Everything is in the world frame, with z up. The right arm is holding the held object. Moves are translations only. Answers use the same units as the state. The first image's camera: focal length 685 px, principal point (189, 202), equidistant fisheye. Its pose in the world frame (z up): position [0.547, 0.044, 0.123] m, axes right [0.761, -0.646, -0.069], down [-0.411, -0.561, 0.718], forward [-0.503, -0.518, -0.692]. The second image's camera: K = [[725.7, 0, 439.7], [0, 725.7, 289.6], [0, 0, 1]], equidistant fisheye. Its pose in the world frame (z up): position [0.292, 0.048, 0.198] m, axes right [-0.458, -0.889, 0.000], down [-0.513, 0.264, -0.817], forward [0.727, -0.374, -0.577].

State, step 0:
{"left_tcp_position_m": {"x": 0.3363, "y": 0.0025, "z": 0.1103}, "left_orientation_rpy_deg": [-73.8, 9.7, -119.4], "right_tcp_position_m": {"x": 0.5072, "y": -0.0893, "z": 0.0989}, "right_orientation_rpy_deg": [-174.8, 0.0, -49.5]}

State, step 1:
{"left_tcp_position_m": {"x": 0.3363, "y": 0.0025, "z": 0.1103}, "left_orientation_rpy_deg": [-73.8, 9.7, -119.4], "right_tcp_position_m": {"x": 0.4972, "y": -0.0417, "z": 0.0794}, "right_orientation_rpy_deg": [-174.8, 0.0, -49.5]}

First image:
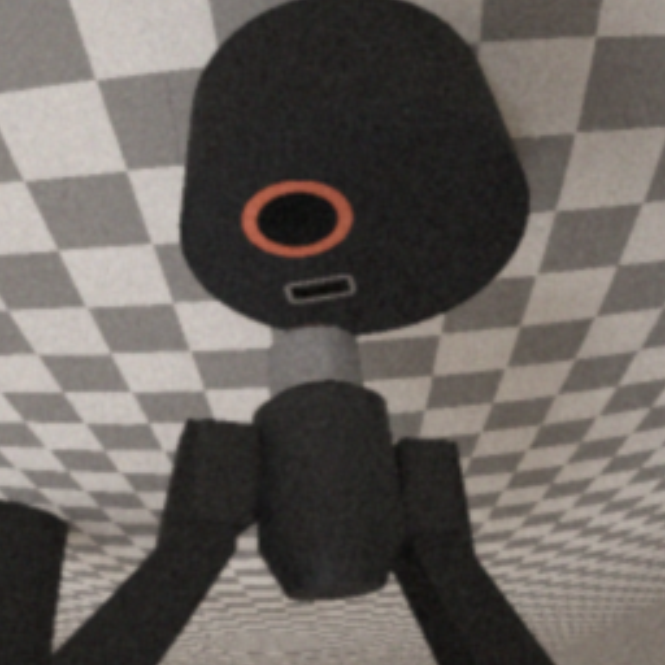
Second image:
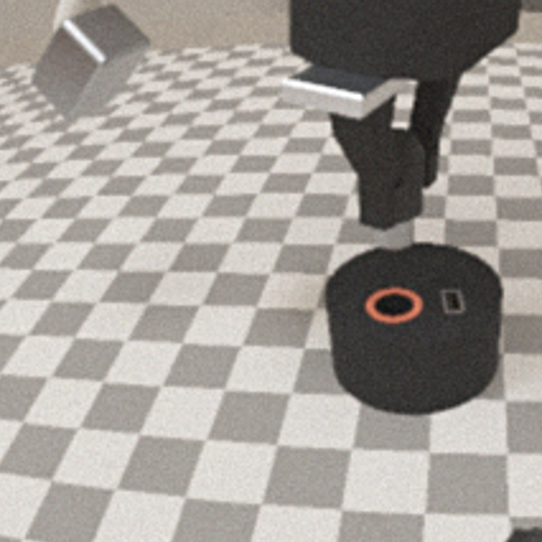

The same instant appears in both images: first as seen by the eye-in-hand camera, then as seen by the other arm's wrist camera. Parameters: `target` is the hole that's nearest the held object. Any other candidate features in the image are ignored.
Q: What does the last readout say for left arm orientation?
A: [-73.8, 9.7, -119.4]

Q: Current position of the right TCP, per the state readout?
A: {"x": 0.4972, "y": -0.0417, "z": 0.0794}
